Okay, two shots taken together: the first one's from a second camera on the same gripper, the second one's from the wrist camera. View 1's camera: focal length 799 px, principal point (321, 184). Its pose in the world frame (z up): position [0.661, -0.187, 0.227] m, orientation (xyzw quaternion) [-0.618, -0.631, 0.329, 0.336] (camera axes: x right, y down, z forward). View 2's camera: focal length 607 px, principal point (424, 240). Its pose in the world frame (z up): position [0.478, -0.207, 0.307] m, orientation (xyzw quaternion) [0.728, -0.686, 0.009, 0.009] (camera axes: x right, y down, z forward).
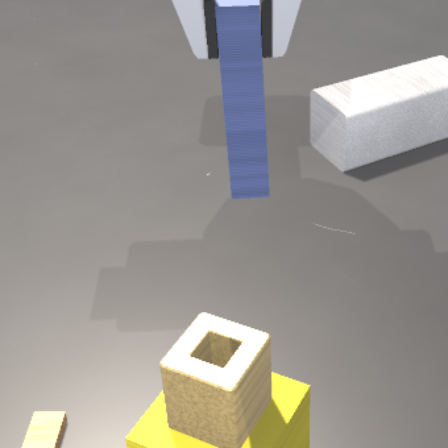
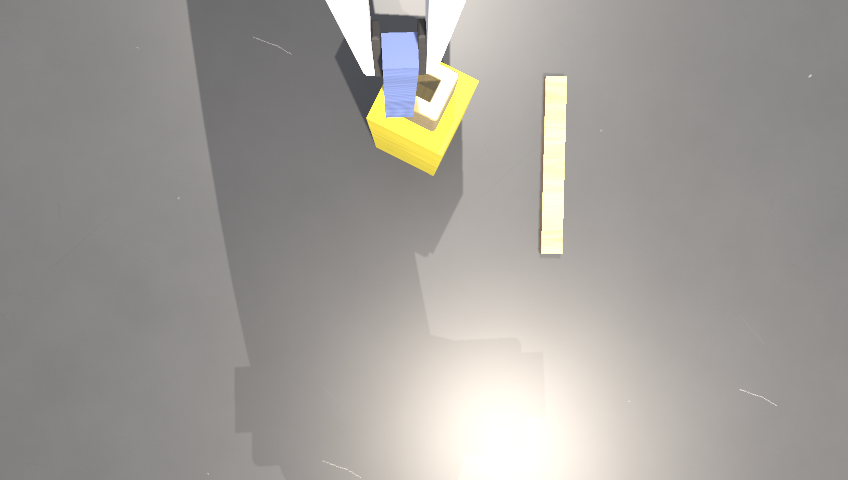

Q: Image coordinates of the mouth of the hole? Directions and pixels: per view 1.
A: (216, 348)

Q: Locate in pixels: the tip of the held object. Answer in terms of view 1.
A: (250, 186)

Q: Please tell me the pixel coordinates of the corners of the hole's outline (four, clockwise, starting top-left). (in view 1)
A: (209, 330), (242, 341), (223, 367), (189, 355)

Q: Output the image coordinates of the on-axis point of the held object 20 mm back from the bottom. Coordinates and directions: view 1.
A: (244, 107)

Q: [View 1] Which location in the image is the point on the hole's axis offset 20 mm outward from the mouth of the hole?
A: (210, 280)

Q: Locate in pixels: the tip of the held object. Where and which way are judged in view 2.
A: (398, 103)

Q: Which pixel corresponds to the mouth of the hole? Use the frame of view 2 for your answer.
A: (424, 85)

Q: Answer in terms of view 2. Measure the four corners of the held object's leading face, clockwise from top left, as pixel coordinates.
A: (384, 90), (411, 89), (413, 116), (385, 117)

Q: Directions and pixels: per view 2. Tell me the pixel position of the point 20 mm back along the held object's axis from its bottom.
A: (399, 82)

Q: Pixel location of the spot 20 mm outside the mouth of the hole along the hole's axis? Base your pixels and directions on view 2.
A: (426, 69)

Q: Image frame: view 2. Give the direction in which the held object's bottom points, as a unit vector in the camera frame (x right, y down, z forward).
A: [-0.05, 0.05, 1.00]

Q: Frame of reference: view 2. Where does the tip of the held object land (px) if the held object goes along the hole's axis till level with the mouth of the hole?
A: (400, 125)

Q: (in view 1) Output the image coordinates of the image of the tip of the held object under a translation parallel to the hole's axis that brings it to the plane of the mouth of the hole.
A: (255, 305)

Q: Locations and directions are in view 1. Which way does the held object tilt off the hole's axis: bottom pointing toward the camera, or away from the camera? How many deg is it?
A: 3° away

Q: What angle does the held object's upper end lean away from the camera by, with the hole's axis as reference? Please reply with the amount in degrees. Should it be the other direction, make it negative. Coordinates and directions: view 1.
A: -3

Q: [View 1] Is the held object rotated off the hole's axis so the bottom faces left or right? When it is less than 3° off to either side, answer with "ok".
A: ok

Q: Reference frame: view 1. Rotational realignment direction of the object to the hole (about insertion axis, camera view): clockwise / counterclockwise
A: clockwise

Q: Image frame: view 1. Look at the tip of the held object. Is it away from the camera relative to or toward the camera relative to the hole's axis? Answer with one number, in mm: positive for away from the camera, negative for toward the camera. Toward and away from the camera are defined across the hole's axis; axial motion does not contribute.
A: 13.3

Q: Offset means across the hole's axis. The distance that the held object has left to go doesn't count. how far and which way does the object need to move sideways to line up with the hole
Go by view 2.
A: 8.4 mm right
